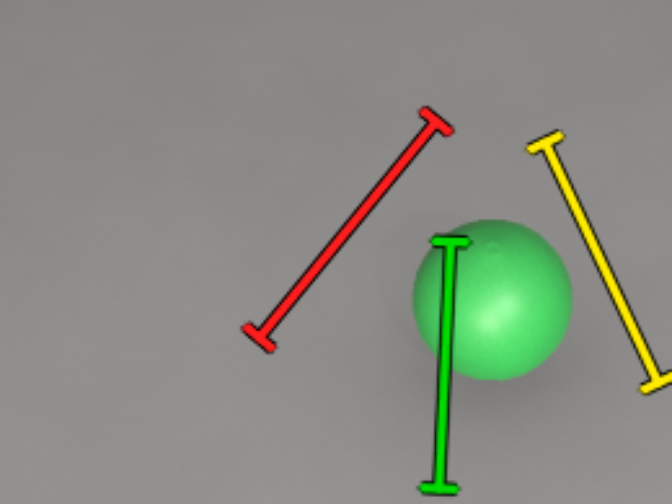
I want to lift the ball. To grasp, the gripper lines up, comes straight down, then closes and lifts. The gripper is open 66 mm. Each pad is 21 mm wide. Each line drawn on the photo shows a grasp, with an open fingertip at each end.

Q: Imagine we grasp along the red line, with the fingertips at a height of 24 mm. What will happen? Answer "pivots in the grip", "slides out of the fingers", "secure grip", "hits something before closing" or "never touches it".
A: never touches it
